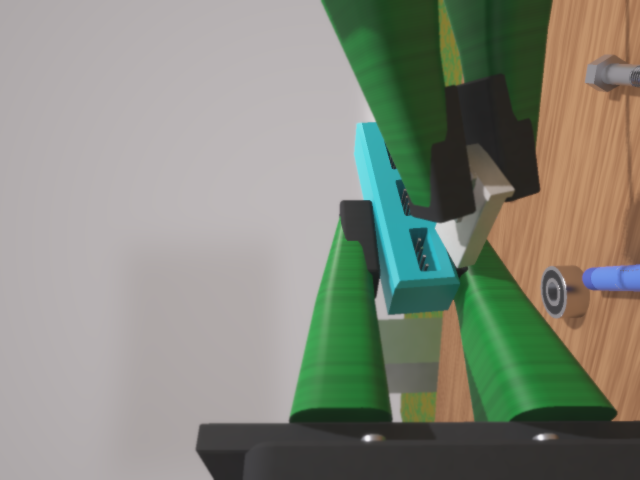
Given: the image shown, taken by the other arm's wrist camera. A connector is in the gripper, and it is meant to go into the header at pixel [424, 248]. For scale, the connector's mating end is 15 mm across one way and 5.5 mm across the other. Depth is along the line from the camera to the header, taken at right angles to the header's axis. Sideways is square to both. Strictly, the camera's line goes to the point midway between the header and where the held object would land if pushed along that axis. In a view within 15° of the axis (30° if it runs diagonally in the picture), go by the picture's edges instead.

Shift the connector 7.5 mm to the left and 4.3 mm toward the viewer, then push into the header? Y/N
No. Twist the connector 10° clockwise, as seen from its rear end. Then make that move, and push it straight in.
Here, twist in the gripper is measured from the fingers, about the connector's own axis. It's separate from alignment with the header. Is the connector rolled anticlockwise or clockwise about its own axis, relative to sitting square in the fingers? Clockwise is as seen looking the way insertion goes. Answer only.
Clockwise
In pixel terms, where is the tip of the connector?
(454, 246)
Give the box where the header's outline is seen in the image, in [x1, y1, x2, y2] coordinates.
[408, 227, 441, 271]
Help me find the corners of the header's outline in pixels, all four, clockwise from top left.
(408, 228), (427, 227), (441, 270), (420, 271)
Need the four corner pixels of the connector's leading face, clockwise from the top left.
(434, 228), (451, 224), (475, 264), (457, 269)
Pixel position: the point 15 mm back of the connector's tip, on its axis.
(468, 210)
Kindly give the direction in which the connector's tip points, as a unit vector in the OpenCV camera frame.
[-0.01, 0.62, 0.79]
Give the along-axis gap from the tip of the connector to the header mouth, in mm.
0.1
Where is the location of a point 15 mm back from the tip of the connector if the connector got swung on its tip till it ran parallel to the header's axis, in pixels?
(468, 210)
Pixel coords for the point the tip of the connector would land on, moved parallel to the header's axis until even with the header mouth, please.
(454, 246)
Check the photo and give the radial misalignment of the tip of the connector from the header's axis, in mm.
8.6
